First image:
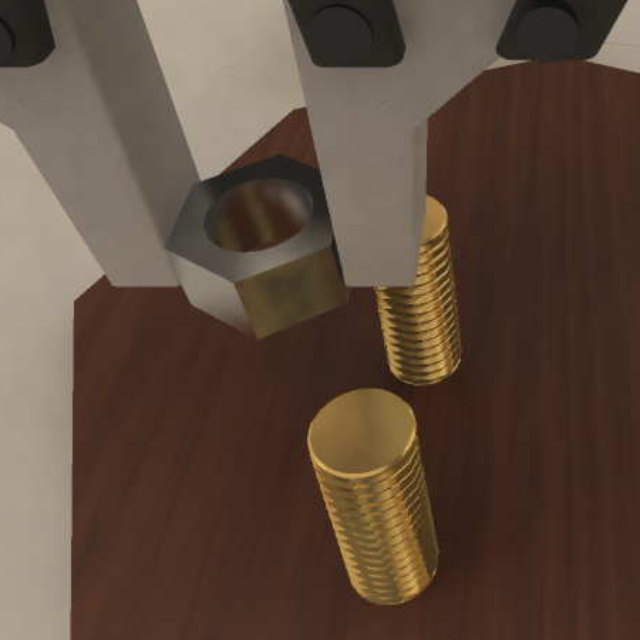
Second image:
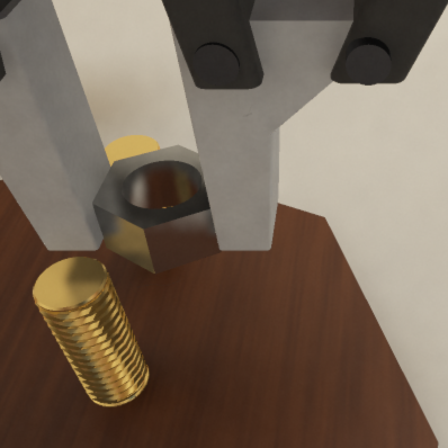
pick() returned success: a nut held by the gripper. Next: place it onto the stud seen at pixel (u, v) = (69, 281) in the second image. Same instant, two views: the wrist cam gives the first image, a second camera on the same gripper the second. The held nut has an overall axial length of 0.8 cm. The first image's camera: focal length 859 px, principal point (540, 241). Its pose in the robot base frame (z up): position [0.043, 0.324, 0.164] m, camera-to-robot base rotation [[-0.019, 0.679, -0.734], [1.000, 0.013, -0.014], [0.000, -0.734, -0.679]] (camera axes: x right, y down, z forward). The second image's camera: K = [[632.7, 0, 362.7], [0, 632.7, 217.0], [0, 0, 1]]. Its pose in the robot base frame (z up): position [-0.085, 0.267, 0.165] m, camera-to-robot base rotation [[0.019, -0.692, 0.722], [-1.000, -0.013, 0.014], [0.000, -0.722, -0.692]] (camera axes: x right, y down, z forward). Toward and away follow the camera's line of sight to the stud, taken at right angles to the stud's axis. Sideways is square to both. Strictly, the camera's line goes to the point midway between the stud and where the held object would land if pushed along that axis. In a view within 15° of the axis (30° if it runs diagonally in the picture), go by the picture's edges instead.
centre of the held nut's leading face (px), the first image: (280, 272)
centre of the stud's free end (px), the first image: (405, 217)
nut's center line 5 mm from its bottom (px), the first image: (268, 238)
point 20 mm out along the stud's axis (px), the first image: (383, 64)
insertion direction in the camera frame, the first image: [0.00, 0.73, 0.68]
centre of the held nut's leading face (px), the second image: (172, 229)
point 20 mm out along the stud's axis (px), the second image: (13, 166)
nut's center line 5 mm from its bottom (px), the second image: (166, 203)
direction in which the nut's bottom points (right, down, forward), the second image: [-0.04, 0.75, 0.66]
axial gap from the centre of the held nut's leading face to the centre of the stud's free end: 1 mm
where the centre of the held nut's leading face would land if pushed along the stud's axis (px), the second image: (173, 232)
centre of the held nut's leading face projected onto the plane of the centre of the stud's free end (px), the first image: (281, 276)
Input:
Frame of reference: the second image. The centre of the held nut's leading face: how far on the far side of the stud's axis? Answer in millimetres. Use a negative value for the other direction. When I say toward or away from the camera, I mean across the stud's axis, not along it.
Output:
+2
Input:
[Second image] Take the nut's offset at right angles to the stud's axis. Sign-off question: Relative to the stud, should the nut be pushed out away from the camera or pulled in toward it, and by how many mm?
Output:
In toward the camera, 2 mm
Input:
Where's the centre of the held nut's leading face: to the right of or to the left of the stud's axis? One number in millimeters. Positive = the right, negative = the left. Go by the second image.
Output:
+15
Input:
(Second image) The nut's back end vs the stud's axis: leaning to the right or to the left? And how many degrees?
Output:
3° right
